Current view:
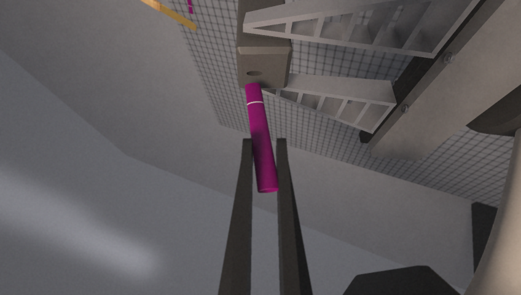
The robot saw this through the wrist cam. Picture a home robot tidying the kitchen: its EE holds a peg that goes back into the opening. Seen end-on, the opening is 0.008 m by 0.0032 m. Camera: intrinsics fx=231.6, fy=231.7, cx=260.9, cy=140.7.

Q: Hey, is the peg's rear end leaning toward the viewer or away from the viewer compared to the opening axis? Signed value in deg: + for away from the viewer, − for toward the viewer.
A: -6.4

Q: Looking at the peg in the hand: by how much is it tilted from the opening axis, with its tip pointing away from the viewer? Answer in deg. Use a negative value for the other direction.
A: 6.4

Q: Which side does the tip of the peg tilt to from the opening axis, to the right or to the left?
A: Left

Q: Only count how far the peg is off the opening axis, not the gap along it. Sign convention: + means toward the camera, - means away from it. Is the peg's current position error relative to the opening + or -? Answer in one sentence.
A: The error is -.

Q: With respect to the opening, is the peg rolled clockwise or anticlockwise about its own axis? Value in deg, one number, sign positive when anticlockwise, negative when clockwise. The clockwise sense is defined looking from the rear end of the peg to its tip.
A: 2.0
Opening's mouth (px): (254,73)
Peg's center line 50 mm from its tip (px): (265,170)
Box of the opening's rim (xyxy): [246, 70, 262, 75]
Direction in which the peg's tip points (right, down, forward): [-0.12, -0.77, 0.62]
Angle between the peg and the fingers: 11.0°
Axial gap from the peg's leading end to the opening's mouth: 5 mm
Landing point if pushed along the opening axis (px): (252,77)
